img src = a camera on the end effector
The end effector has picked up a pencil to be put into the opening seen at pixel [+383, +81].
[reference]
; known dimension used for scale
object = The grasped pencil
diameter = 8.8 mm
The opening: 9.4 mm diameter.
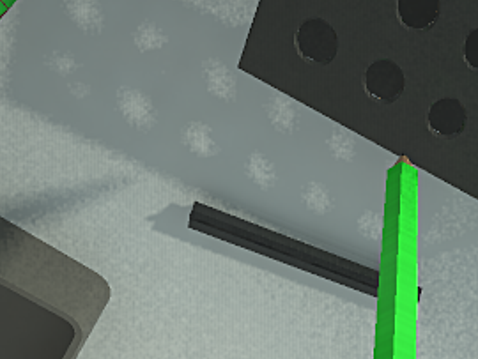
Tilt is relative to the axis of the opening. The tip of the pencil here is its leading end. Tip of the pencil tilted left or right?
Left
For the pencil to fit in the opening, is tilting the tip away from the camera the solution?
Yes
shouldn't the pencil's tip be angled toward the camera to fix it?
no
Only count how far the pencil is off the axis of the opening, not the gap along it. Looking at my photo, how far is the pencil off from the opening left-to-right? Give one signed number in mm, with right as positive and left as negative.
+7.9 mm
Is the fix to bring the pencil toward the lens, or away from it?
Toward the lens, 15.6 mm.
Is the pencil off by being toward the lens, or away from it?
Away from the lens, 15.6 mm.
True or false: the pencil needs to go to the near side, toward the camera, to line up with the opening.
True
